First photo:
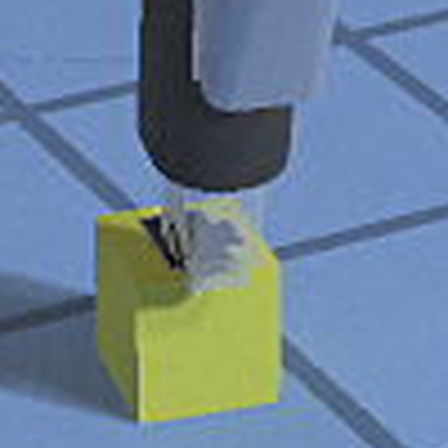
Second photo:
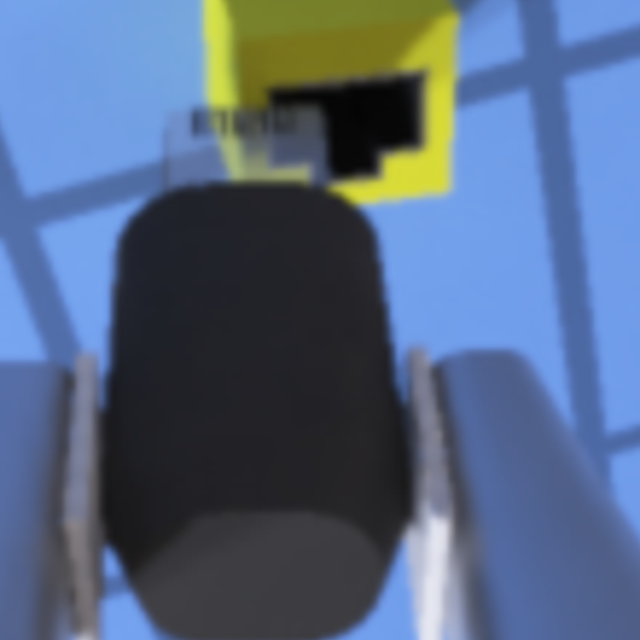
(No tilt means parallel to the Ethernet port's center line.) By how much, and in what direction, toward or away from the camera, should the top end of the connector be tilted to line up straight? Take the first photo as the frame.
8° away from the camera

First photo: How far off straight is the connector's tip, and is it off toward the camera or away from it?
8°, away from the camera

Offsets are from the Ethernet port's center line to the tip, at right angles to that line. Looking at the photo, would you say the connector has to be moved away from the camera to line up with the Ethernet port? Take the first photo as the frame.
Yes

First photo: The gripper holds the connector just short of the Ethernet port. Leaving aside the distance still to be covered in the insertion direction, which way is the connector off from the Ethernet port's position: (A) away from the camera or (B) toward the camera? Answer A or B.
B

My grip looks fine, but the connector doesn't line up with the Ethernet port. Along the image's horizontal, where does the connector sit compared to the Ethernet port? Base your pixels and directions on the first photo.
To the right of it.

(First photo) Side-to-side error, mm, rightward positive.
2.1 mm

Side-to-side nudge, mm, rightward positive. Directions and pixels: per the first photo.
-2.1 mm

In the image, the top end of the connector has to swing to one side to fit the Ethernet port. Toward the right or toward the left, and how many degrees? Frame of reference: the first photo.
Toward the left, 3°

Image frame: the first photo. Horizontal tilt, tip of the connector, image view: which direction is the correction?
Right

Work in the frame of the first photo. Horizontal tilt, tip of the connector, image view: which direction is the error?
Left
